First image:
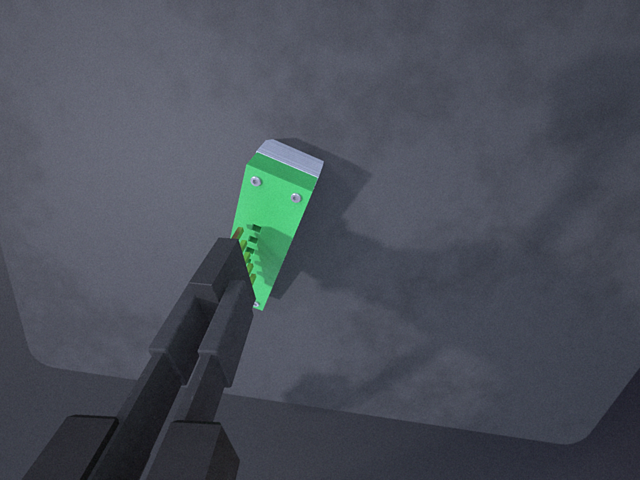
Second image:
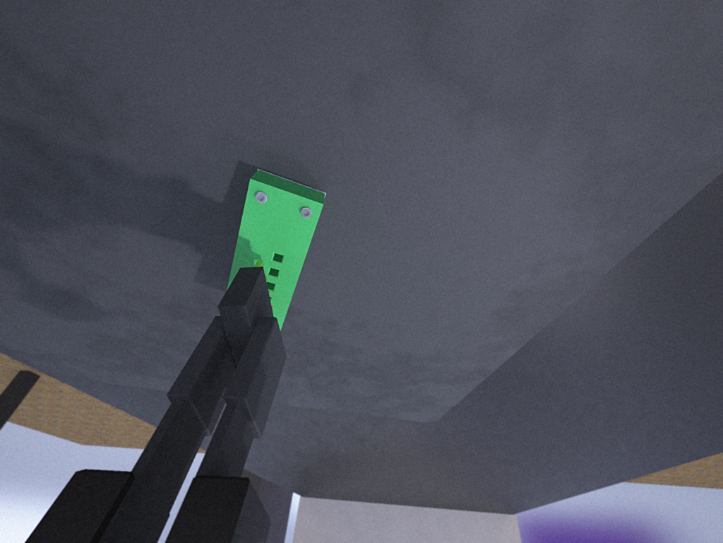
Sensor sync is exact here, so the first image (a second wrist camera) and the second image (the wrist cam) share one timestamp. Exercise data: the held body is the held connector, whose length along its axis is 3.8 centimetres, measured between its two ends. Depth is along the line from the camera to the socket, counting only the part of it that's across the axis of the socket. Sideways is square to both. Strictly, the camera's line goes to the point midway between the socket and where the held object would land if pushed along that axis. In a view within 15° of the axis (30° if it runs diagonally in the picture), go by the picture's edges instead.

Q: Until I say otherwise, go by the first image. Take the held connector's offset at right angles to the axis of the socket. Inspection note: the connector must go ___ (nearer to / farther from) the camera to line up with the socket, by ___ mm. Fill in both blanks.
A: Farther from, 1.3 mm

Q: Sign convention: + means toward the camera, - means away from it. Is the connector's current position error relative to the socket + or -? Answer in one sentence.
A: The error is +.

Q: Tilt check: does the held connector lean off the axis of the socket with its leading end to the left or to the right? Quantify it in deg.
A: 1 degree left

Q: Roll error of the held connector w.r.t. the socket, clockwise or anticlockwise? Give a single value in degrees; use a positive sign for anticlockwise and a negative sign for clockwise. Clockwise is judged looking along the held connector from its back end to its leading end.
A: 23

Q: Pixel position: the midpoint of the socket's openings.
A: [249, 251]

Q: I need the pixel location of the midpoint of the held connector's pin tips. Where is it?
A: [248, 253]

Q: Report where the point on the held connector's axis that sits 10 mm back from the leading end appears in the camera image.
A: [240, 267]

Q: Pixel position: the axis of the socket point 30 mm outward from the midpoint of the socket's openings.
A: [225, 295]

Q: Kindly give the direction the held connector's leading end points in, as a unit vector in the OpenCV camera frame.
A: [0.16, -0.64, 0.75]

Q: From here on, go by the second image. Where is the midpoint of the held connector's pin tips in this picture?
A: [267, 293]

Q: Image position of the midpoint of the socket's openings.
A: [269, 286]

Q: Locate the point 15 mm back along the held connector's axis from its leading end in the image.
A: [259, 313]

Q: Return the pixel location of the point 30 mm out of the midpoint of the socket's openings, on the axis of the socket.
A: [253, 331]

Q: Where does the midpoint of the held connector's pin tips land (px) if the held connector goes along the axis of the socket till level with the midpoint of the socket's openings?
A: [269, 288]

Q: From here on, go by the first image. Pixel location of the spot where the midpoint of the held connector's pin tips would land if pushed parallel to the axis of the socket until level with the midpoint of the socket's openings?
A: [250, 249]
